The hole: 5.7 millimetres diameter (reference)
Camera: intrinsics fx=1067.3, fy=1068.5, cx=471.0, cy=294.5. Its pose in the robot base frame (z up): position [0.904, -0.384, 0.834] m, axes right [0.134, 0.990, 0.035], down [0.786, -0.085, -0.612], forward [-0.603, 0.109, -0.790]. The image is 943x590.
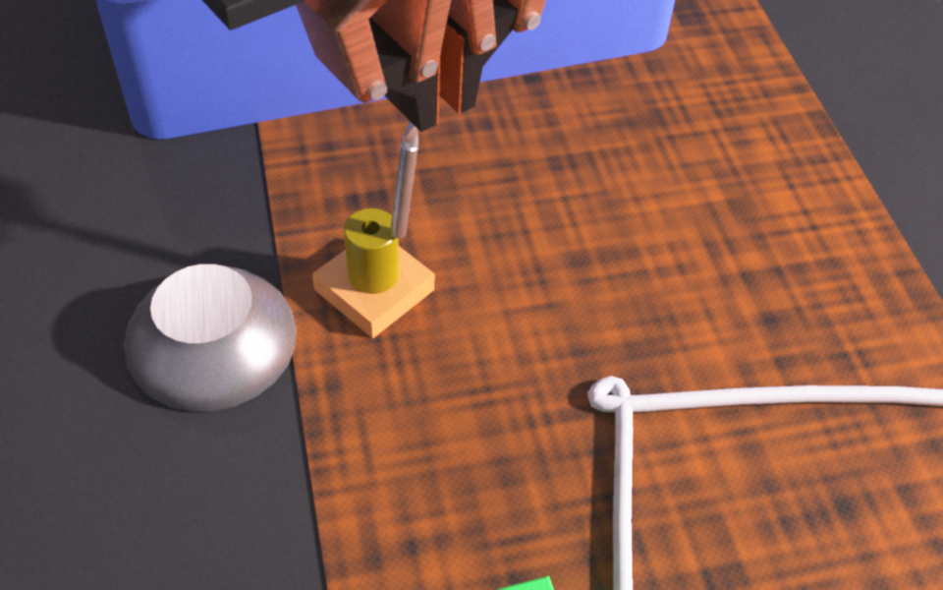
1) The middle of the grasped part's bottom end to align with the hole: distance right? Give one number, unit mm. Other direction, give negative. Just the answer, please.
-8

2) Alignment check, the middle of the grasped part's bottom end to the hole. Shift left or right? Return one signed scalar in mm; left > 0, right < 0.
8

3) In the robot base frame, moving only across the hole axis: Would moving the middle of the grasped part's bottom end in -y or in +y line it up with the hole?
-y

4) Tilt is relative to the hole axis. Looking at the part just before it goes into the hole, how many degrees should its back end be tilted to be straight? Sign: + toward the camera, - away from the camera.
+10.2°

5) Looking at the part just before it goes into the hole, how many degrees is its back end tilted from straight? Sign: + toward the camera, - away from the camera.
-10.2°

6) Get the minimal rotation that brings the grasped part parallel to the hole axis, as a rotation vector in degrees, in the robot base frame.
[8, 10, 0]

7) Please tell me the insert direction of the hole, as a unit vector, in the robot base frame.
[0.00, 0.00, -1.00]

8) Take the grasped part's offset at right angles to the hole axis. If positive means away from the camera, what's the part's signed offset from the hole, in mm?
-4 mm

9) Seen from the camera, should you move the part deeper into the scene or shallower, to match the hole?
Deeper

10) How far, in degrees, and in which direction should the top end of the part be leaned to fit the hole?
7.3° to the left

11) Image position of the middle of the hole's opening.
x=370, y=227

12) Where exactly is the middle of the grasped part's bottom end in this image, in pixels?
x=397, y=234

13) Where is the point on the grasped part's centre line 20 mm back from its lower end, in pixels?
x=404, y=180

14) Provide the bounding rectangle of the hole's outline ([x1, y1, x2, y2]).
[361, 220, 380, 234]

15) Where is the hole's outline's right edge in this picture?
x=380, y=227

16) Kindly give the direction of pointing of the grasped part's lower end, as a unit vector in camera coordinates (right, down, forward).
[-0.15, 0.74, 0.65]

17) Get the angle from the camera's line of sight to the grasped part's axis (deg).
51.7

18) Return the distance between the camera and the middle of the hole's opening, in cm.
32.7 cm

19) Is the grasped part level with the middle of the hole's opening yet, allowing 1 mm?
yes

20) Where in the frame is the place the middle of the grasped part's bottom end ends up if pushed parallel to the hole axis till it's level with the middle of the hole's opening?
x=397, y=235

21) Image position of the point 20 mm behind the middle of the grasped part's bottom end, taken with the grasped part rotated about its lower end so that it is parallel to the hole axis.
x=396, y=188
